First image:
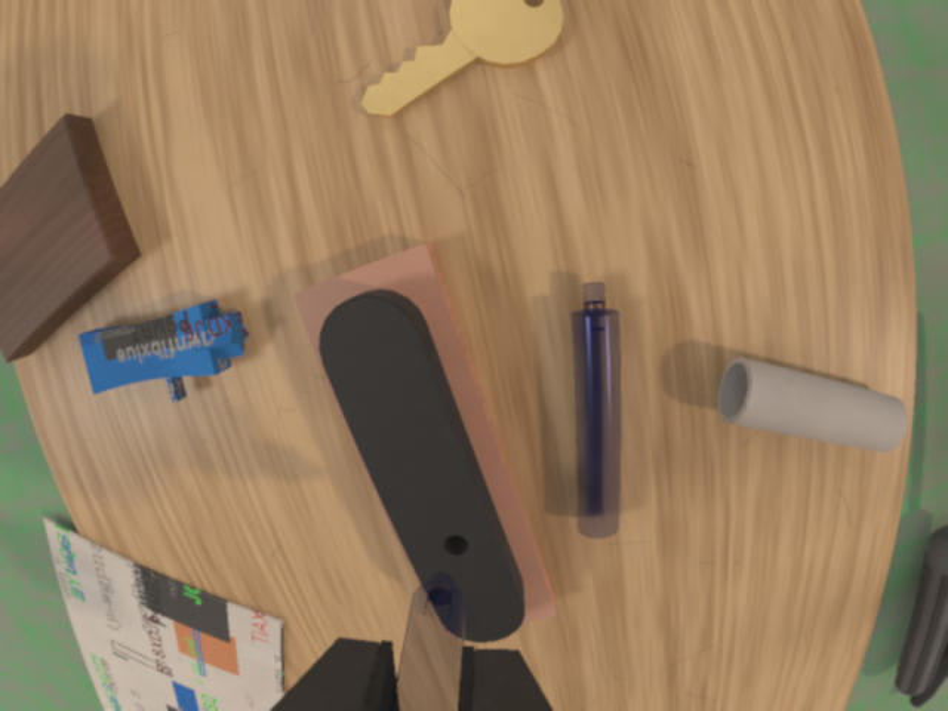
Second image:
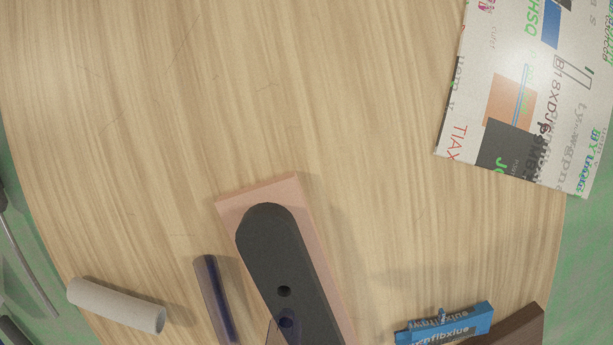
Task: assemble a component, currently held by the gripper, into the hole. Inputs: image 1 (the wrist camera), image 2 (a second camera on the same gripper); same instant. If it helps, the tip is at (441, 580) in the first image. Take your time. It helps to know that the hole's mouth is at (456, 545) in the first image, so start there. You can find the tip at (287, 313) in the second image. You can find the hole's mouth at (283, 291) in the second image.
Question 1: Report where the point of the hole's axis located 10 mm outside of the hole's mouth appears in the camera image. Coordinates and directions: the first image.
(451, 578)
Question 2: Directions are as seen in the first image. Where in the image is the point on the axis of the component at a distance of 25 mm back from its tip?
(426, 699)
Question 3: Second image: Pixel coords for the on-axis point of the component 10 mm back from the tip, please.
(283, 337)
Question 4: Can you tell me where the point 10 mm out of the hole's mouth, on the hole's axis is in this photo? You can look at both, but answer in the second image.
(281, 312)
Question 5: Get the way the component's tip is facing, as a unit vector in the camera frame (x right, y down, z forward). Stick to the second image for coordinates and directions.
[0.03, -0.26, 0.97]
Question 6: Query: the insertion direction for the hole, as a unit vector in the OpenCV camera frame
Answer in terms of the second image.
[0.00, -0.29, 0.96]
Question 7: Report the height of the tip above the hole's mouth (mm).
10.3 mm
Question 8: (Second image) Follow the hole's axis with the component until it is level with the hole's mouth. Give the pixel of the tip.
(288, 290)
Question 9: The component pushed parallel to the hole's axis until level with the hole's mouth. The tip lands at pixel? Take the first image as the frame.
(447, 546)
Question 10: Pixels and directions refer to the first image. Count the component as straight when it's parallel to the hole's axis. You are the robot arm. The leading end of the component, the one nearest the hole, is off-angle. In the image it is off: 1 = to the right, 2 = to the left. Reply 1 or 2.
2
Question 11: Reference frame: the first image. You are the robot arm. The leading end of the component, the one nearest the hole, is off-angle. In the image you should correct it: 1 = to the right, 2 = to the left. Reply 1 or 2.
1
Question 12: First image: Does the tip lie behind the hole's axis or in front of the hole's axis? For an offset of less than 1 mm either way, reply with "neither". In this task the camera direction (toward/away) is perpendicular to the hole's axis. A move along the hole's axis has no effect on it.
neither
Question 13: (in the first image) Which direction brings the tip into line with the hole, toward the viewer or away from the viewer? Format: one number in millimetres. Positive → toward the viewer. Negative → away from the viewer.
0.5
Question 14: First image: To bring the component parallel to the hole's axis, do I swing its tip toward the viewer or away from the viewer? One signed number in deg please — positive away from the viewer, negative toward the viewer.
1
